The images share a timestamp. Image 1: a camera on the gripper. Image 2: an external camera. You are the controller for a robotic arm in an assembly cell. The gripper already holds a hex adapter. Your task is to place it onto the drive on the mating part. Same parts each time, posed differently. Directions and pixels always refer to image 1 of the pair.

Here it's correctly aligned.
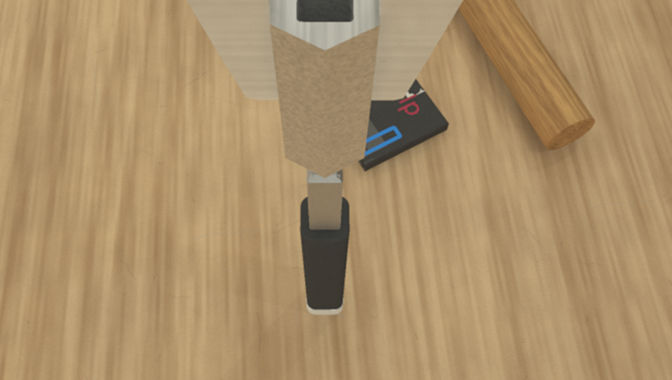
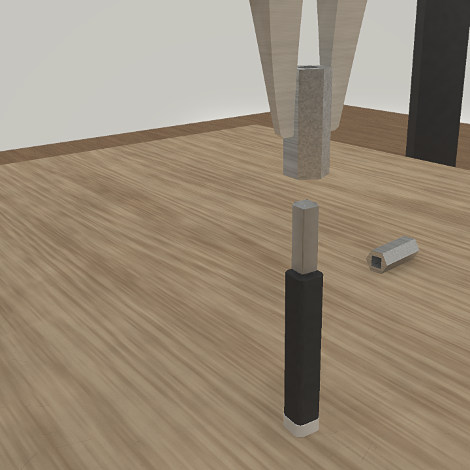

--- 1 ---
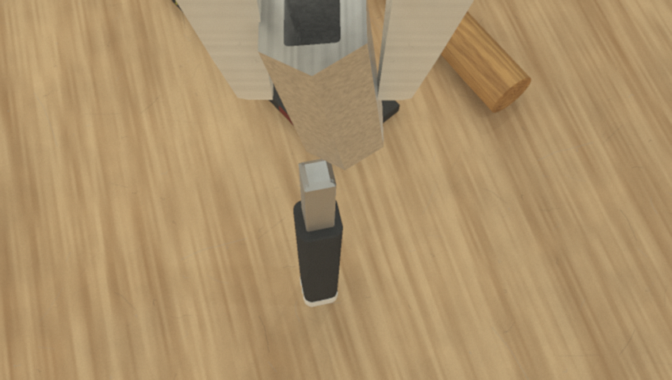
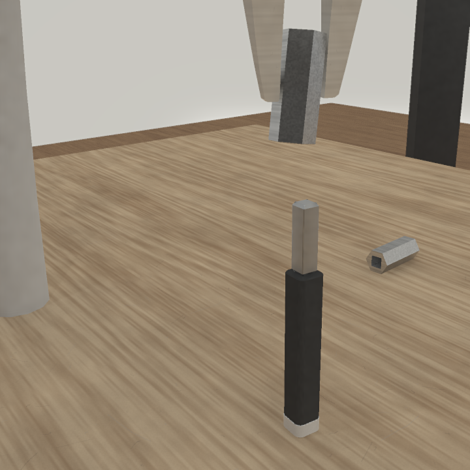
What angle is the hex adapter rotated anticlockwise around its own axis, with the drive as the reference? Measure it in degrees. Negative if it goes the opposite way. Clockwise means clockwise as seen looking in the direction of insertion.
-12
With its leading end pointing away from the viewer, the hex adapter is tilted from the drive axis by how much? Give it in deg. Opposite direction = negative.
6
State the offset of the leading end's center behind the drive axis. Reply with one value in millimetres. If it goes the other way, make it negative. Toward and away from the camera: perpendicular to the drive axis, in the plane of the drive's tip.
-1.7
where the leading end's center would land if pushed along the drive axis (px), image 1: (341, 178)

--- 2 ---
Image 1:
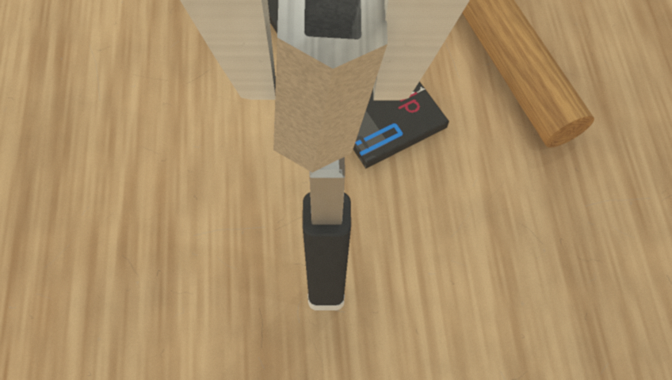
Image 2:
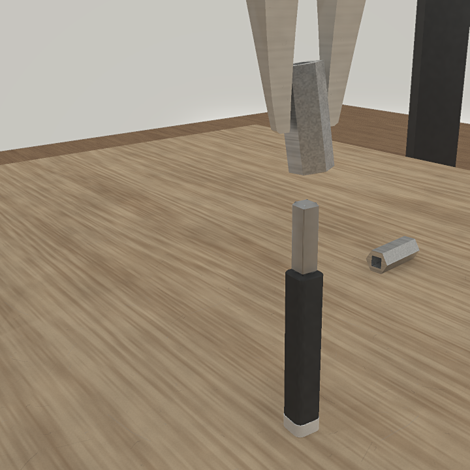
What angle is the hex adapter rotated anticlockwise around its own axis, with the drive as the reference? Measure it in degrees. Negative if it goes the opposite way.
0
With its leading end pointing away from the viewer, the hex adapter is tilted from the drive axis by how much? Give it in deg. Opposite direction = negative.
6
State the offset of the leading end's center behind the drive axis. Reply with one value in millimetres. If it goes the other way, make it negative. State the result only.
-0.3
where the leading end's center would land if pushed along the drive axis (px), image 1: (313, 160)
